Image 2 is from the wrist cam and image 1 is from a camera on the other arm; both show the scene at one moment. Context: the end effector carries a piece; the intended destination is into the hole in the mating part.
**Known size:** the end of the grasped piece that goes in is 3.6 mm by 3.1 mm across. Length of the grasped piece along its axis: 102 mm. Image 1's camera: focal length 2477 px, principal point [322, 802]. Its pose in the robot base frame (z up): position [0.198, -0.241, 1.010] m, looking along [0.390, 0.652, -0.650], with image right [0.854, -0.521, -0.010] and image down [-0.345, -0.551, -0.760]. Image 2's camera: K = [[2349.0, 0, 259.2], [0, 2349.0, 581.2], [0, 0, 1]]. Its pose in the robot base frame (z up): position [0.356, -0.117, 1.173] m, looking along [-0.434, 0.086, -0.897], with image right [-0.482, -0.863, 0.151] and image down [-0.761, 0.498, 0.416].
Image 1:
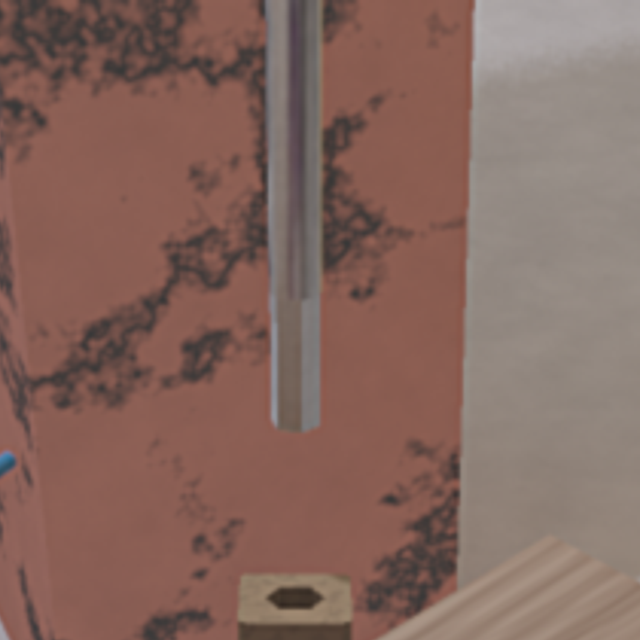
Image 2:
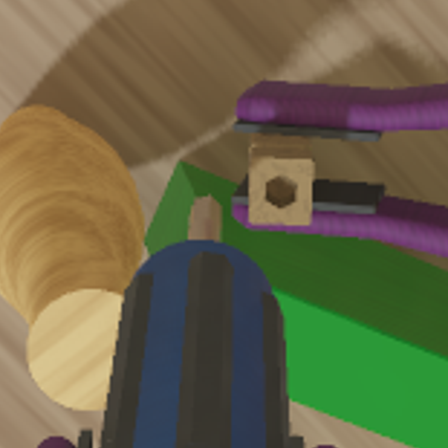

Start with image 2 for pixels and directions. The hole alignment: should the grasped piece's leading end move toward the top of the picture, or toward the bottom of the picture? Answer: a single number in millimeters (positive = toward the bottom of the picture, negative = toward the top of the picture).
0
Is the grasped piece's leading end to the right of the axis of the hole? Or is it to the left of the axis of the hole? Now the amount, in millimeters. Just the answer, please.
Left, 9 mm
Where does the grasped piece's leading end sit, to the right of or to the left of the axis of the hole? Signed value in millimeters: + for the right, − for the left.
-9
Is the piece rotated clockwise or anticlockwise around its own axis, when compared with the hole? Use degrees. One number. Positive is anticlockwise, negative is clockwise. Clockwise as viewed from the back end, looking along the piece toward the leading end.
-15.6
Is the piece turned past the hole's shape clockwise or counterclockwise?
clockwise
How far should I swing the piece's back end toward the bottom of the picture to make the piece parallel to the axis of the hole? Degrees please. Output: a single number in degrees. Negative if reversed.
0.0
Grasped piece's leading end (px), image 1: [296, 424]
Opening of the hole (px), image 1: [295, 598]
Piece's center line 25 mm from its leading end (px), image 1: [293, 73]
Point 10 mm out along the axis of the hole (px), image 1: [294, 467]
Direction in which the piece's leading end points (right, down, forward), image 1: [0.00, 0.85, 0.53]
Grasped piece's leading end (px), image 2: [205, 209]
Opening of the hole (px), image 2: [281, 191]
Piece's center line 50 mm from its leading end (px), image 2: [198, 349]
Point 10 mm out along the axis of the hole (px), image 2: [282, 214]
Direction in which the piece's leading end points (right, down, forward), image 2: [-0.01, -0.41, 0.91]
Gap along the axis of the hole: 9 mm
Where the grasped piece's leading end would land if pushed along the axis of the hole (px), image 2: [207, 188]
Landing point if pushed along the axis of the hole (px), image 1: [296, 543]
